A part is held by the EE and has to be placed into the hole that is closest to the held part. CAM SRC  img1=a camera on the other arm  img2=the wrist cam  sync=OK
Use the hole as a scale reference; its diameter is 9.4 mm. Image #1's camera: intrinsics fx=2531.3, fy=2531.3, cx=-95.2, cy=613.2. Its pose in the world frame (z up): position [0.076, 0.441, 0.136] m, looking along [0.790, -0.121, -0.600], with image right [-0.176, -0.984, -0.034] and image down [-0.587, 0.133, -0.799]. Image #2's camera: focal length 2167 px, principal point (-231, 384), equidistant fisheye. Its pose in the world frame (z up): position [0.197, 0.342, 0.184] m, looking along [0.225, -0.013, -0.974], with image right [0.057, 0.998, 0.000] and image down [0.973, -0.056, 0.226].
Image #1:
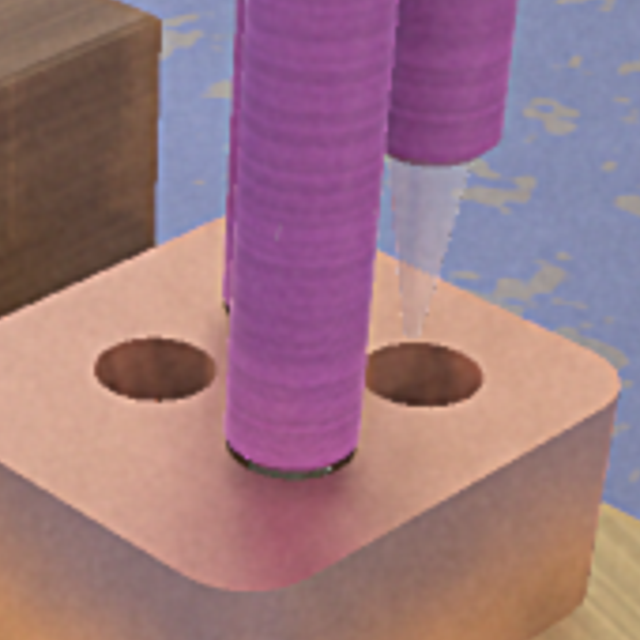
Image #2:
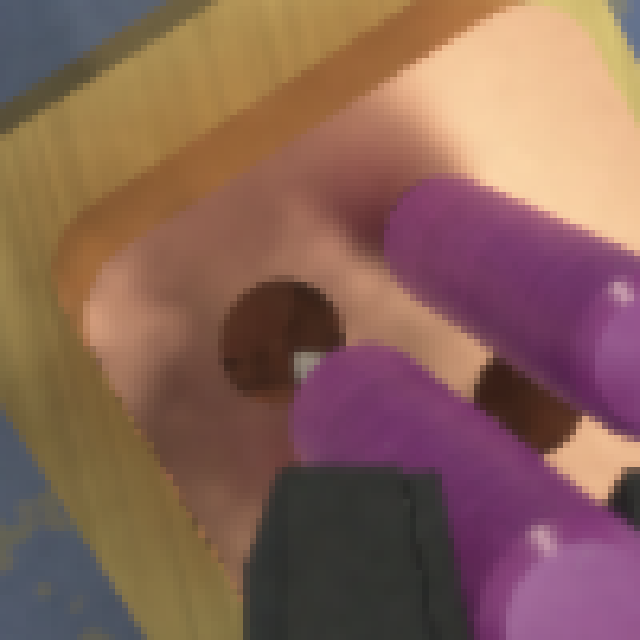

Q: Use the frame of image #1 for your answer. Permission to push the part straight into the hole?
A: Yes. It's lined up and straight, so push it straight in.
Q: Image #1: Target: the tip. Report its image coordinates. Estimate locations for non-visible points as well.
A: (412, 334)
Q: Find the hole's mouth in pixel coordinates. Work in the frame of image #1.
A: (420, 374)
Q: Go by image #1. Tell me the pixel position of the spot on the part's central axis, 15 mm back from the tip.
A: (430, 153)
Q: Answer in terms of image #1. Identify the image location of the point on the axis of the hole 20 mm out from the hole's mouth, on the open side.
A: (445, 132)
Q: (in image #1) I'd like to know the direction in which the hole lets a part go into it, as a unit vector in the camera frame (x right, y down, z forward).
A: [0.03, 0.80, 0.60]
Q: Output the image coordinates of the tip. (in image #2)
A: (301, 361)
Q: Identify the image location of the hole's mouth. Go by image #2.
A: (282, 342)
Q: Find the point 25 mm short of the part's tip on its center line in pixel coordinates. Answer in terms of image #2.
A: (399, 450)
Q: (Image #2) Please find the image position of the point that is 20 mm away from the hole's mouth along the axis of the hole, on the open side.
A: (353, 408)
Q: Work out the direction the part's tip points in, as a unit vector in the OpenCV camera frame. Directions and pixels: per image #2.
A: [0.00, -0.22, 0.97]
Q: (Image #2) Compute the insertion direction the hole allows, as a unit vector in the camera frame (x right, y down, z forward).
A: [0.00, -0.23, 0.97]
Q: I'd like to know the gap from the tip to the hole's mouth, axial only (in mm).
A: 3.1 mm
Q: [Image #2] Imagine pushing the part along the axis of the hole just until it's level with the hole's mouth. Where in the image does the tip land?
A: (291, 351)
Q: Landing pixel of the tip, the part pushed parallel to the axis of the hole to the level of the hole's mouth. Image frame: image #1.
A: (408, 370)
